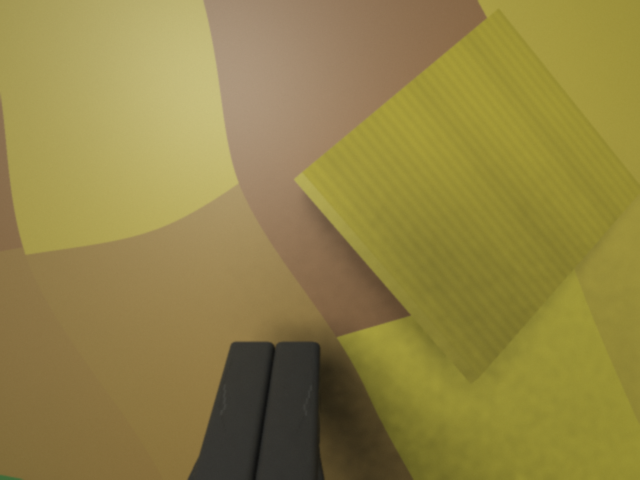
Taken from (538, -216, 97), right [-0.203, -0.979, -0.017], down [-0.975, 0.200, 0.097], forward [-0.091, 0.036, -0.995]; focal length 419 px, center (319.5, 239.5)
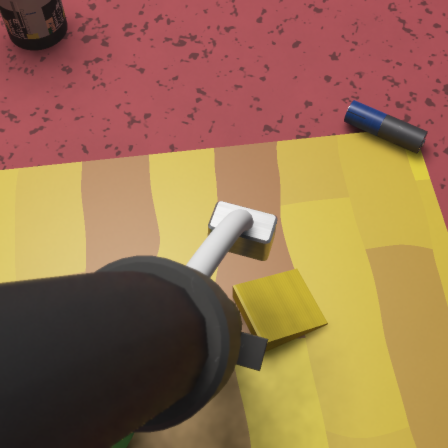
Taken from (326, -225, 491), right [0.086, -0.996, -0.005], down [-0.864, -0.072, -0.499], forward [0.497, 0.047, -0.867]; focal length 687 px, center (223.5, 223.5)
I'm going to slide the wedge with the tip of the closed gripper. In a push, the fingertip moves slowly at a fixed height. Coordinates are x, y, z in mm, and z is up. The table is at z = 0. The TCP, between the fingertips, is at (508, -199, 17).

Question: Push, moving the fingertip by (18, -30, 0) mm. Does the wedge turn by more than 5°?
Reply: No

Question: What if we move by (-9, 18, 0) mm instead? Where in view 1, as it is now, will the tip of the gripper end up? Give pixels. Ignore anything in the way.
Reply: (198, 424)

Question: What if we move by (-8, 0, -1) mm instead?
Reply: (285, 397)
